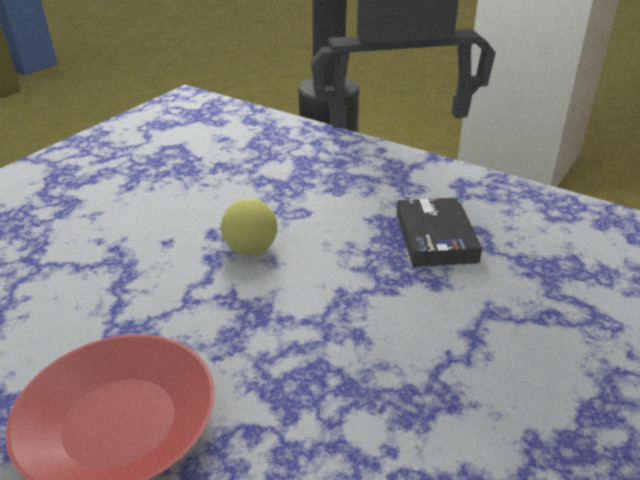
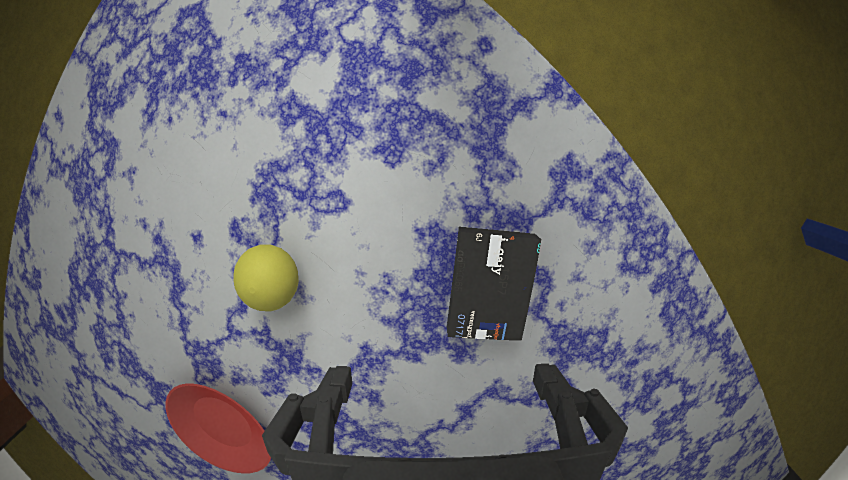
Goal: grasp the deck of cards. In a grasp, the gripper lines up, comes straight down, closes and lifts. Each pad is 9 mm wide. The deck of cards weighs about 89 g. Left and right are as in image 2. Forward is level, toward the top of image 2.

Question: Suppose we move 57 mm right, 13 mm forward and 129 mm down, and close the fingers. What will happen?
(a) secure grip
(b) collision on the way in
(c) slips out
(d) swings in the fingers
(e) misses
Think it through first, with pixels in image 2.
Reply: Open fingertips: (445, 271) and (558, 270)
Their height above the table: 5 mm
Way in: clear.
The fingers overlap it by 13 mm from their tips.
Width at the pads: 66 mm
Once gripped, the pads press on it about 5° from head-on.
Weight: about 89 g
Center of mass: (491, 286), 12 mm horizontally from the middle of where it's gripped
The pads can hold that.
Answer: a

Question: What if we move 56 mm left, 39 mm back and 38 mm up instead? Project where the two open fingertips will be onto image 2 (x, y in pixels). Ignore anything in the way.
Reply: (247, 461) and (429, 478)

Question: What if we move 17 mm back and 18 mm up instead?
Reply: (349, 419) and (537, 416)

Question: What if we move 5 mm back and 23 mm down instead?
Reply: (359, 360) and (523, 358)

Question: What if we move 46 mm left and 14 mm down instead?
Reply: (280, 356) and (448, 362)

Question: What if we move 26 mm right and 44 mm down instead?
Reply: (404, 336) and (554, 332)

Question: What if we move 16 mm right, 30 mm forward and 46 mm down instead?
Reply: (386, 291) and (544, 289)

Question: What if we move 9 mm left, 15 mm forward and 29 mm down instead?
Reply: (343, 325) and (509, 325)

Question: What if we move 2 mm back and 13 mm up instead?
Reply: (347, 393) and (539, 390)
